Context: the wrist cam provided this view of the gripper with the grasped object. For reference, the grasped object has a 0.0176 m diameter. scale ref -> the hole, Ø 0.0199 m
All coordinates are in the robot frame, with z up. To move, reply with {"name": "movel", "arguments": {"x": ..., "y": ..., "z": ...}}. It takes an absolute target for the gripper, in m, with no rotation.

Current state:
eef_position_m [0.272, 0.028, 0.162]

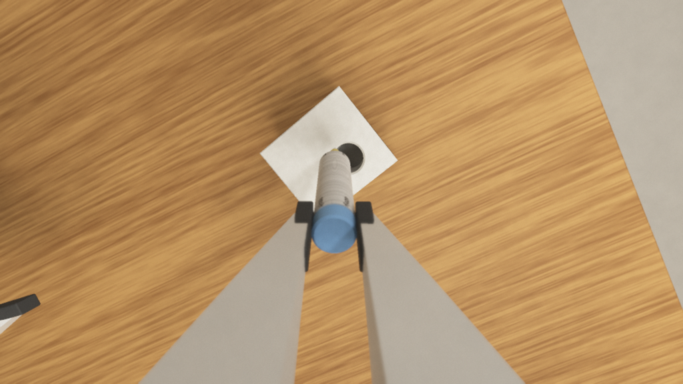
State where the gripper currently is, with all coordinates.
[0.272, 0.028, 0.162]
